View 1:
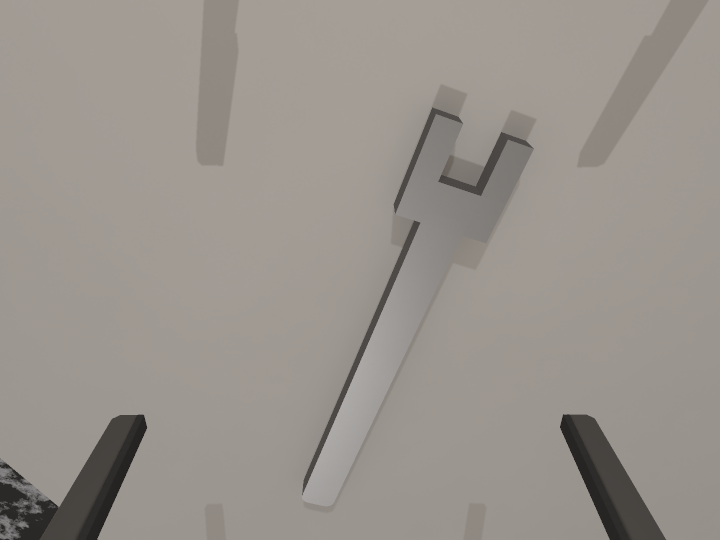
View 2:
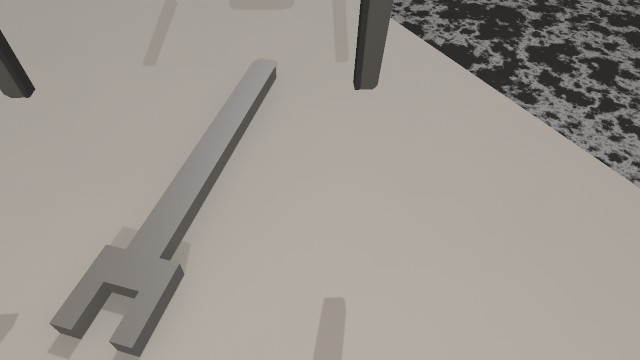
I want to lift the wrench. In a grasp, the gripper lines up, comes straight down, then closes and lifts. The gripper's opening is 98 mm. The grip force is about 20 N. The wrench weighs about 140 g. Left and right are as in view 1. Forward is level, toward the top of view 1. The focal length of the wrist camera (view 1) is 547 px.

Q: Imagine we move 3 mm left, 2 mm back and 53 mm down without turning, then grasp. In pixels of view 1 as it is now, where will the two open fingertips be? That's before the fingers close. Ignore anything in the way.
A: (193, 305) and (497, 306)

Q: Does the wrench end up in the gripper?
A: Yes.
